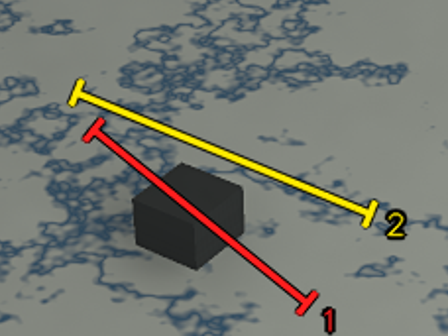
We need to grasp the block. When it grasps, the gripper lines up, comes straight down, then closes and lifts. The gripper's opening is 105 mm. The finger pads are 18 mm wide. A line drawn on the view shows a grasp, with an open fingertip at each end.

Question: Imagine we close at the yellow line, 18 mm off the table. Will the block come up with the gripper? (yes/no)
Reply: no
